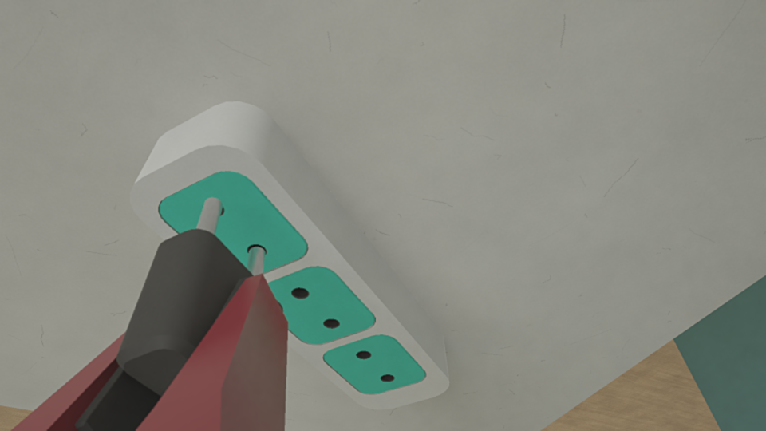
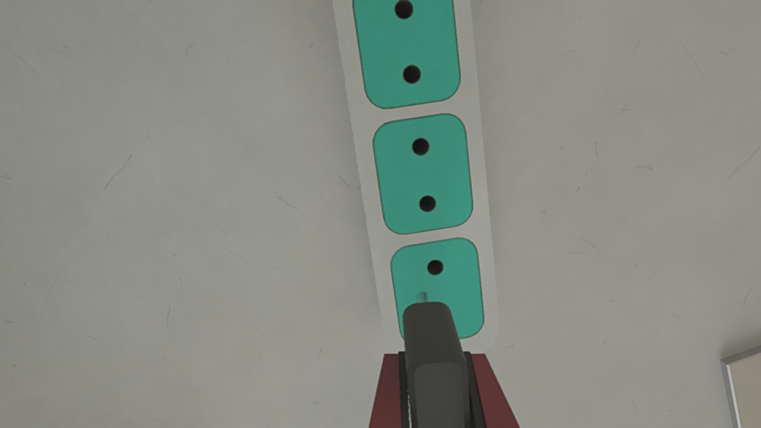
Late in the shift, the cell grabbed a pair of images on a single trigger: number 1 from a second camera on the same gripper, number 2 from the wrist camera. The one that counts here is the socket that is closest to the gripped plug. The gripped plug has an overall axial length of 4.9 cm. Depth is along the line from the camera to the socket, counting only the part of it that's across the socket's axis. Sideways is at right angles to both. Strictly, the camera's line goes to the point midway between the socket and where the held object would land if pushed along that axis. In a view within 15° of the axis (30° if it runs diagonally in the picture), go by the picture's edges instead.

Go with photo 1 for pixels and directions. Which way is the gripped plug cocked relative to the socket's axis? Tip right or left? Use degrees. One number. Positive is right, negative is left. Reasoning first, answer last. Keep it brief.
Tip at [236, 228]
20 mm back along its center line: [224, 285]
If it were straight, that would be at [219, 288]
The difference has a component of 3.4 px right
At about 4.49 px/mm, that's 3.4 / 4.49 = 0.8 mm
Its rear end leans asin(0.8 / 20) = 2° that way, so its tip points left
Final answer: -2
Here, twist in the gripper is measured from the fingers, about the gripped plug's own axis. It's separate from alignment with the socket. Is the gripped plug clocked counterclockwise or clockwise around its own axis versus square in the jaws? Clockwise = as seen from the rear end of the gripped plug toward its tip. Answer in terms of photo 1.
counterclockwise
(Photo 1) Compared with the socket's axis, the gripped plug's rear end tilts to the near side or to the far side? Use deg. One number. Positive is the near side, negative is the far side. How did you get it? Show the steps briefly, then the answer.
If it were straight, the gripped plug would be seen about 46° from end-on
It's seen about 42° from end-on
Its rear end leans 46 - 42 = 4° to the near side, so its tip points to the far side
Final answer: 4
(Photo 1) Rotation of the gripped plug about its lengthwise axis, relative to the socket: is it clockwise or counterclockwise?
clockwise
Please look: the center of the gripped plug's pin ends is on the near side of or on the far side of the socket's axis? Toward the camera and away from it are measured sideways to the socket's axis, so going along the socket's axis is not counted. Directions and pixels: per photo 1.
near side
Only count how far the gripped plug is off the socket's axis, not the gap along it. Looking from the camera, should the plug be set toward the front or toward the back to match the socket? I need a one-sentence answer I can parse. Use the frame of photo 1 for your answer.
It should be set toward the back.
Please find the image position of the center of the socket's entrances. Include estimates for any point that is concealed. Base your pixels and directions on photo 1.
[236, 230]
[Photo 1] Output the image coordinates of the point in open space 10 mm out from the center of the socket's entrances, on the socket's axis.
[229, 256]
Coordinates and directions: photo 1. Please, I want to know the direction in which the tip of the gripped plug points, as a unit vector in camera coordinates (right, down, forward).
[-0.08, -0.63, 0.77]
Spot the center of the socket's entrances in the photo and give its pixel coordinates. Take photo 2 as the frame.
[438, 293]
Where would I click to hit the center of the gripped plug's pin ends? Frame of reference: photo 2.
[423, 323]
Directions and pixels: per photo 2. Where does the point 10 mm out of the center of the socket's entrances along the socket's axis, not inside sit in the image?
[444, 305]
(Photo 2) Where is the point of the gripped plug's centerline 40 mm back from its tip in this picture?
[437, 397]
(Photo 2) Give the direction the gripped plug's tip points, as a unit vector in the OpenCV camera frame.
[0.00, -0.27, 0.96]
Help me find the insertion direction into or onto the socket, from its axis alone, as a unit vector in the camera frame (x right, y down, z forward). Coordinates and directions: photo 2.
[-0.07, -0.24, 0.97]
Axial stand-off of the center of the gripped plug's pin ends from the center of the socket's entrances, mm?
8.3 mm
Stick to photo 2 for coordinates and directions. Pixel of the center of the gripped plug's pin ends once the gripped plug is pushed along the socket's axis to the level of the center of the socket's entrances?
[420, 312]
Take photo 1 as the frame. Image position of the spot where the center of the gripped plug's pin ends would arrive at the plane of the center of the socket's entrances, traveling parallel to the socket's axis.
[242, 207]
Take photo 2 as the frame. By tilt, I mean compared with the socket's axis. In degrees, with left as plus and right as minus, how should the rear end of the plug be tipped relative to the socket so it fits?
-5°
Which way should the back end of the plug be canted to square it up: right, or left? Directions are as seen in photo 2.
It should be canted right.
